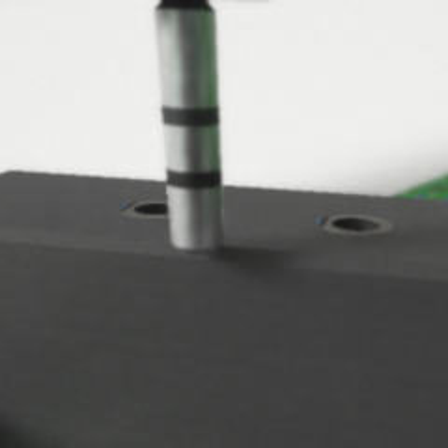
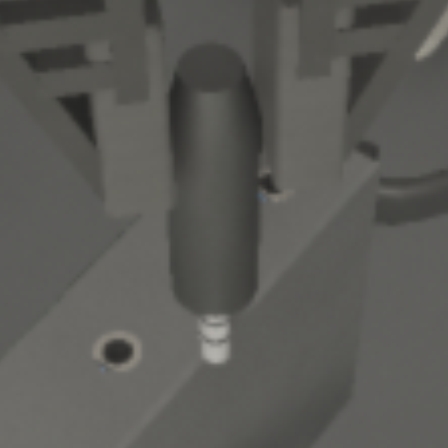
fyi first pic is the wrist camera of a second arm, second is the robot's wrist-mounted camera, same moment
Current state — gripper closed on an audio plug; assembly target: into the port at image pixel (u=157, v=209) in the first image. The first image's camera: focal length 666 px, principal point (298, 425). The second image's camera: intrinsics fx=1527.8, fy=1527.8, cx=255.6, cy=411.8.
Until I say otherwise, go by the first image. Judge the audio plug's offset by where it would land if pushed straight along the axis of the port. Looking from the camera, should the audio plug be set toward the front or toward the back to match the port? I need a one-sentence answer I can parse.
It should be set toward the back.
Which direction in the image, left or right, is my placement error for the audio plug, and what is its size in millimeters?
Right, 2.7 mm
